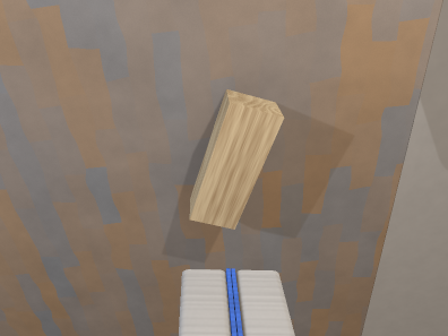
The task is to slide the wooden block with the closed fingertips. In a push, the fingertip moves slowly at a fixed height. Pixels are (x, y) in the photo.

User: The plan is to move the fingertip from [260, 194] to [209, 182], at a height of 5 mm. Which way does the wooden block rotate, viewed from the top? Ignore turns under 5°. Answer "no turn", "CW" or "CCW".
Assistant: CW
